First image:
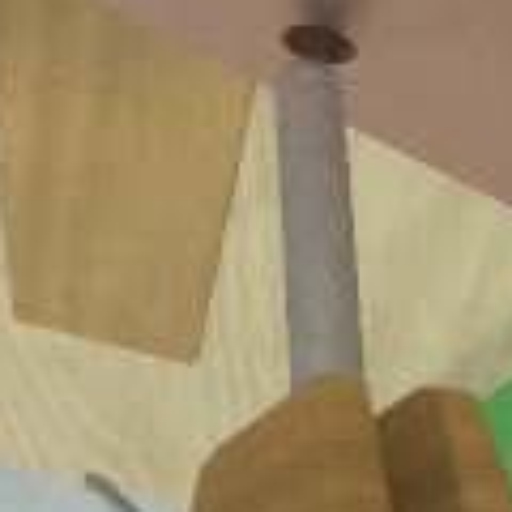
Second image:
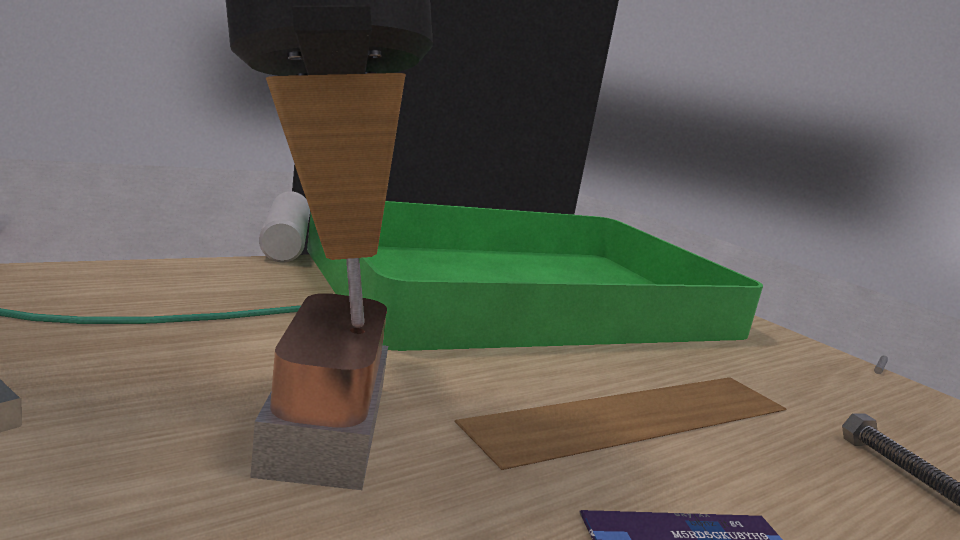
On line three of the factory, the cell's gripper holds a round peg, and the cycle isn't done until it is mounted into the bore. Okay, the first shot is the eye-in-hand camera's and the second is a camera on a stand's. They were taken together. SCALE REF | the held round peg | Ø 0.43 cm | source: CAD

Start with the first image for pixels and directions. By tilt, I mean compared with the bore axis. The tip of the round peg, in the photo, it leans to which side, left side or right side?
left
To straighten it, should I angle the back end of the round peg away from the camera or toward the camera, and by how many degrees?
Away from the camera, 6 degrees
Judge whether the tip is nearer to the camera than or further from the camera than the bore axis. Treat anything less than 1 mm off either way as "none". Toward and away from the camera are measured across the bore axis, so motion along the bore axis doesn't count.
none
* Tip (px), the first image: (306, 61)
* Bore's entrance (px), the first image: (318, 44)
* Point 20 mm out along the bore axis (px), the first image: (247, 342)
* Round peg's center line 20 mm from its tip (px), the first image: (326, 360)
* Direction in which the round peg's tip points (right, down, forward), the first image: [0.00, -0.83, 0.56]
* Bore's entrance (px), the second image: (357, 330)
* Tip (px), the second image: (358, 327)
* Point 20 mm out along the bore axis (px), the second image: (364, 274)
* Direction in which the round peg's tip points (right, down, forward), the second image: [0.06, 0.99, 0.12]
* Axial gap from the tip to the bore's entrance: 0.0013 m
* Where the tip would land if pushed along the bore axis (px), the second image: (358, 331)
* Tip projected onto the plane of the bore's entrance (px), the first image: (310, 43)
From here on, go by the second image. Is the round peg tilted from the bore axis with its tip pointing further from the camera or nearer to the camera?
Nearer
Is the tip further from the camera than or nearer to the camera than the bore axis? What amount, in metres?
Nearer, 0.0005 m
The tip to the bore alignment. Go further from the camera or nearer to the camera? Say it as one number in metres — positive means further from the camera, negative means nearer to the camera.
0.0005
